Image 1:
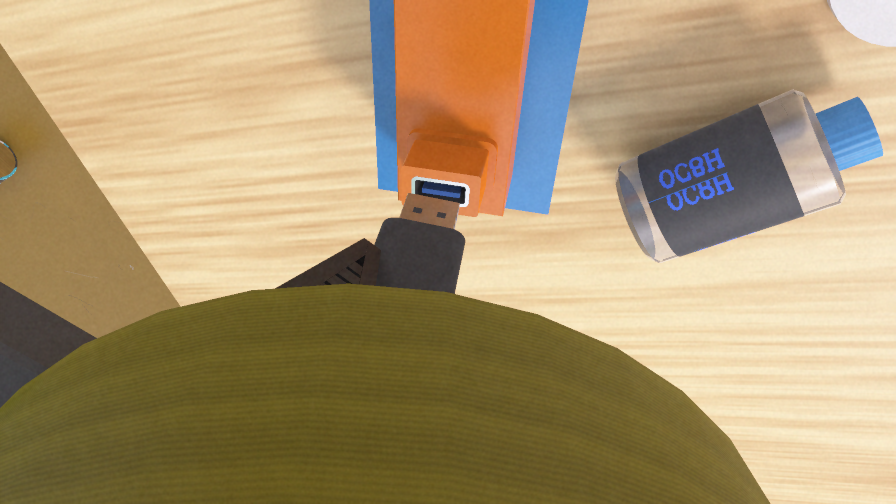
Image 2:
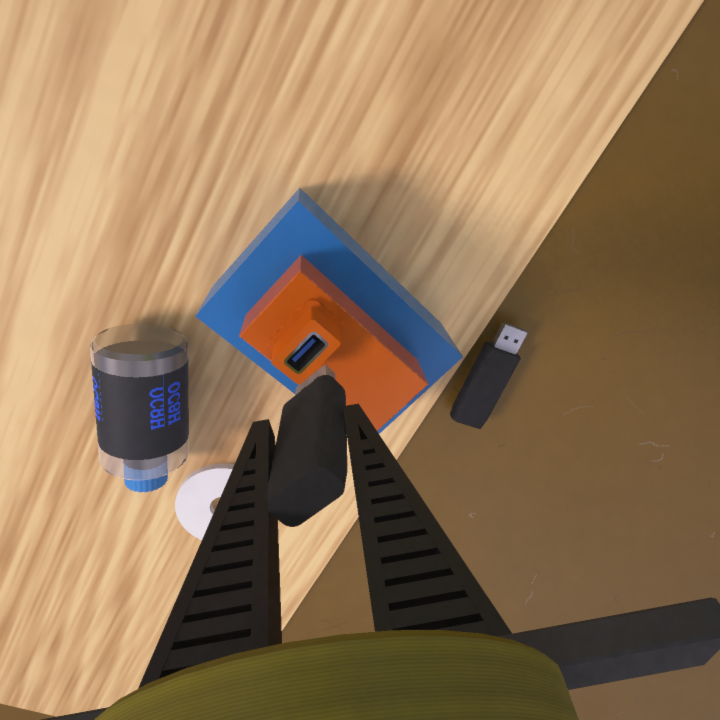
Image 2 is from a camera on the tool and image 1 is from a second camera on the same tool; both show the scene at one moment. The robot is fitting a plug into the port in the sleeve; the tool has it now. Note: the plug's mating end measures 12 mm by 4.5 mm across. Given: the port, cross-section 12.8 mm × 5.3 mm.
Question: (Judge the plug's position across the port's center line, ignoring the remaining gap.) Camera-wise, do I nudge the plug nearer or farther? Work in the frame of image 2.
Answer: nearer
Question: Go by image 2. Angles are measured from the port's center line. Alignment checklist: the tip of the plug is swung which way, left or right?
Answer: right
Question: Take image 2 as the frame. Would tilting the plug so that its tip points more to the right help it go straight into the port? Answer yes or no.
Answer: no
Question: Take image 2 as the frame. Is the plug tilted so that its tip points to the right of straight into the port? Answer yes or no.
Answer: yes
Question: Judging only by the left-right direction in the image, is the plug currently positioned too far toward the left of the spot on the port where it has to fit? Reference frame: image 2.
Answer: No
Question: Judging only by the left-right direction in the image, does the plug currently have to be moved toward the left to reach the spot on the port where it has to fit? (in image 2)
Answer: Yes
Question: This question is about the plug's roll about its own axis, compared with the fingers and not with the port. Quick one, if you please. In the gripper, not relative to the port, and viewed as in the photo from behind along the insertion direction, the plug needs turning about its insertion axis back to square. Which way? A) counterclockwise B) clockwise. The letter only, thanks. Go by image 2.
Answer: B
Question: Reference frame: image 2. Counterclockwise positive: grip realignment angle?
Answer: -32°
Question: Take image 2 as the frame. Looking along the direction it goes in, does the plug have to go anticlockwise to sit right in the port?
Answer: Yes
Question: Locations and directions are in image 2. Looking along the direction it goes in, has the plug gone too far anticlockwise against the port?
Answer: No
